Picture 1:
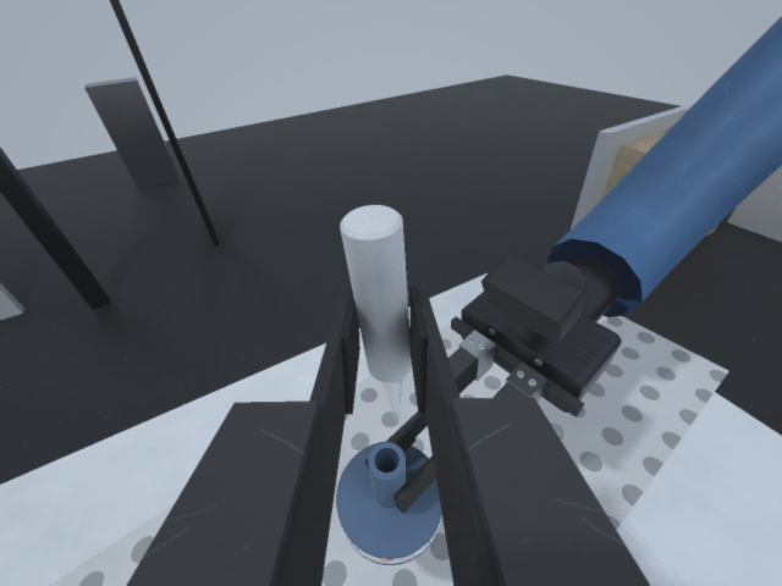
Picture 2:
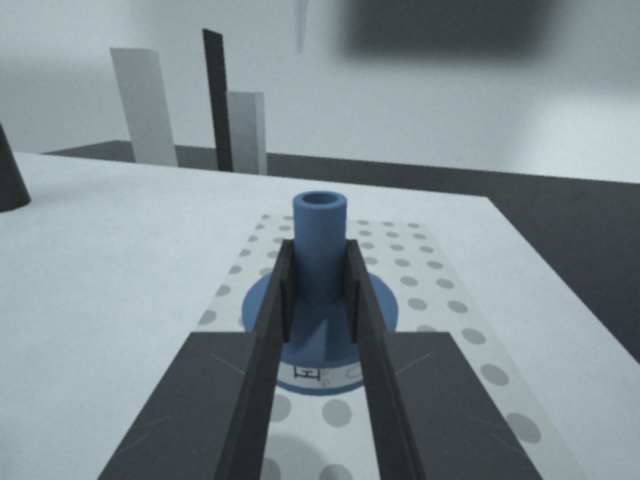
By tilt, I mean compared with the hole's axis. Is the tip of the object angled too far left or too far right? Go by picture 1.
Too far right
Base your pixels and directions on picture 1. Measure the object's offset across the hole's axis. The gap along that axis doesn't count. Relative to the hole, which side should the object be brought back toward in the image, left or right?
Left
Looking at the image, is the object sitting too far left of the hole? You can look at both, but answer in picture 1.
No
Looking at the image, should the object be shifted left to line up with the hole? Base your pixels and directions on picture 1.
Yes
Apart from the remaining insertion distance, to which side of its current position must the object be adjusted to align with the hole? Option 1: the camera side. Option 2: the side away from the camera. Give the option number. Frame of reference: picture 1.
2
